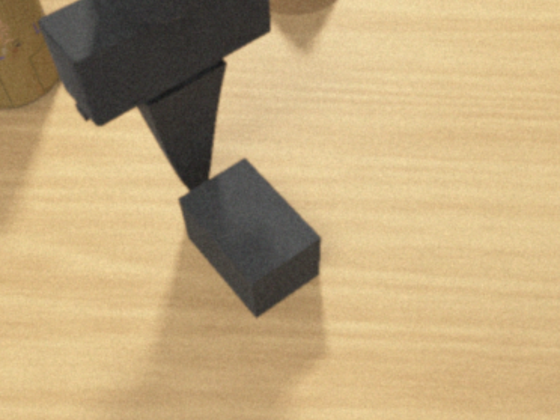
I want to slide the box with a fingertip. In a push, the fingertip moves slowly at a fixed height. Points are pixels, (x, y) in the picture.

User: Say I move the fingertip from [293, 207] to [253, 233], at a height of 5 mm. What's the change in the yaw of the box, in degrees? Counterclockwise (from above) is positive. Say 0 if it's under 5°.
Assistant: 20
